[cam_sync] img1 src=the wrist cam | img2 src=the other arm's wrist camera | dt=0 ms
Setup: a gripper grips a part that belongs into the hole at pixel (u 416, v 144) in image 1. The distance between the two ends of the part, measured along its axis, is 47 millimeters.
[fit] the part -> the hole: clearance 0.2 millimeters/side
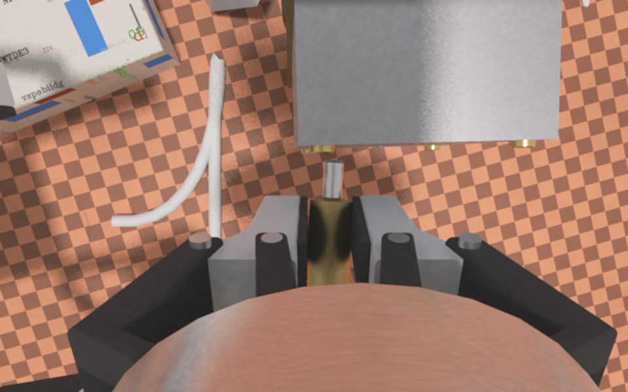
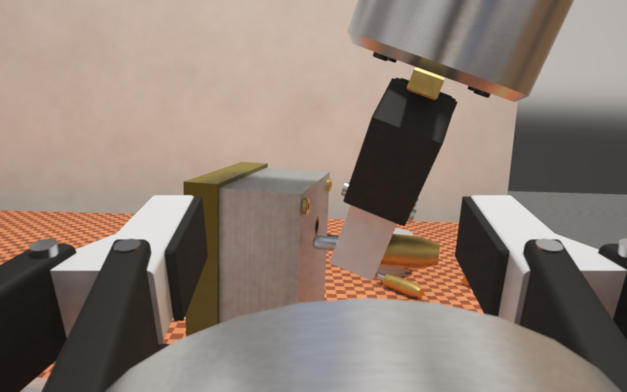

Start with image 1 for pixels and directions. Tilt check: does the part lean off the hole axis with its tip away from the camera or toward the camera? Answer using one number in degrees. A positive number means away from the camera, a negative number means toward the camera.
2
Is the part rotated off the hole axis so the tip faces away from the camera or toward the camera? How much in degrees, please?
Away, 2 degrees
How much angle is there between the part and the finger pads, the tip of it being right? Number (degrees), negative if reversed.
3
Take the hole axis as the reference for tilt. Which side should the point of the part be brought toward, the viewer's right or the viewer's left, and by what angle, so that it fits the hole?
The viewer's left, 4°
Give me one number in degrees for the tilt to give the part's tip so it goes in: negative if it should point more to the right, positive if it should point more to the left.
+4°
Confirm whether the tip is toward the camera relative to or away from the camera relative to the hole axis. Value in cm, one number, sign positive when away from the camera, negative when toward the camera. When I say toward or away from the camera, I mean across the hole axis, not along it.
-0.43
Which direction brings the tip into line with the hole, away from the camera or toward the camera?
Away
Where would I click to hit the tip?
(334, 159)
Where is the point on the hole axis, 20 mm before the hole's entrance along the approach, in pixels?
(416, 215)
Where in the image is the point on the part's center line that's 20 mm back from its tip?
(329, 232)
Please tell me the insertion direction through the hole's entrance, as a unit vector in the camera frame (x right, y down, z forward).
[-0.03, -0.99, -0.10]
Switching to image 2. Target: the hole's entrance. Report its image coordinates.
(316, 226)
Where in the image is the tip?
(314, 242)
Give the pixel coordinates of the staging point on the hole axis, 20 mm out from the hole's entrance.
(362, 230)
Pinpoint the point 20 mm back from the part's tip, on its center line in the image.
(364, 247)
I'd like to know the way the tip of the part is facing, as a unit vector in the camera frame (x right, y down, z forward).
[-0.96, -0.07, 0.28]
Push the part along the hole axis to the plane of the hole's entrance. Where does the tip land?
(305, 241)
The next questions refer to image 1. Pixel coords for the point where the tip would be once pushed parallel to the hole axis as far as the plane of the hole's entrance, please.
(333, 146)
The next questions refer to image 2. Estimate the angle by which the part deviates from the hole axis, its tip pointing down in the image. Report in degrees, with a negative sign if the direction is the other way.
0
